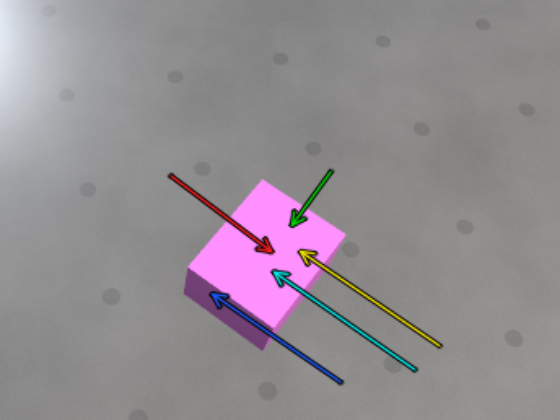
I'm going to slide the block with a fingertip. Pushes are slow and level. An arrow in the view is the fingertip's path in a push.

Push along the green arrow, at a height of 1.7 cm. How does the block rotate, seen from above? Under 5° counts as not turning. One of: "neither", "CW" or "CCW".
neither
